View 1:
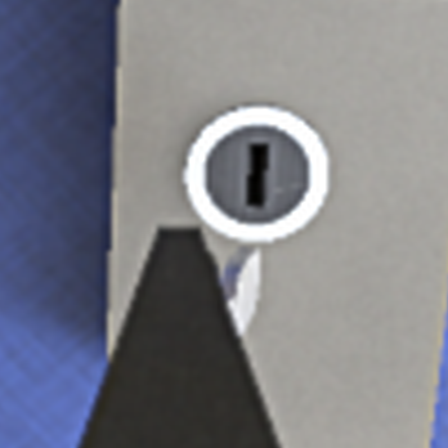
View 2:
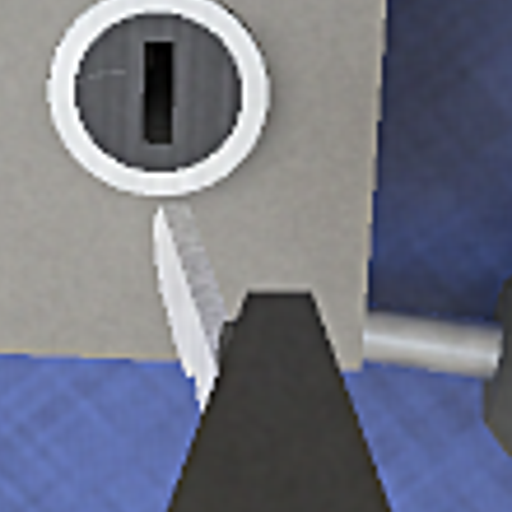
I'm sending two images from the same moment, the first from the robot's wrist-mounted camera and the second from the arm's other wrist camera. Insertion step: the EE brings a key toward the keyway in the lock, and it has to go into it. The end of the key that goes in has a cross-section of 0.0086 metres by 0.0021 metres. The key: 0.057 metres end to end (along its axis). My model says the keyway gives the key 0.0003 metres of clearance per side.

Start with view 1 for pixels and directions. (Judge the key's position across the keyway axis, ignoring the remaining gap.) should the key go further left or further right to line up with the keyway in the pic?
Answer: further right
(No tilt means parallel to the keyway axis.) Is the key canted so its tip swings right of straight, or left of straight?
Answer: Right
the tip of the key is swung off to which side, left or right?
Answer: right
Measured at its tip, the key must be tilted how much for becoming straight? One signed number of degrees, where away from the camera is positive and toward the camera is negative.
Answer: -7°
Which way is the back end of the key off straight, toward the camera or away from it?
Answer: Toward the camera, by 7°.
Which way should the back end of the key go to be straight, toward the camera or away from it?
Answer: Away from the camera, by 7°.
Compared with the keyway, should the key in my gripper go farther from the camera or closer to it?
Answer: It should go farther from the camera.
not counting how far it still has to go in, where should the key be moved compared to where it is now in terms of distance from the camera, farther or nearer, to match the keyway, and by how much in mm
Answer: farther, 1 mm
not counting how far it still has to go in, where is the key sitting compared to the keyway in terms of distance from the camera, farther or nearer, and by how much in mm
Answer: nearer, 1 mm
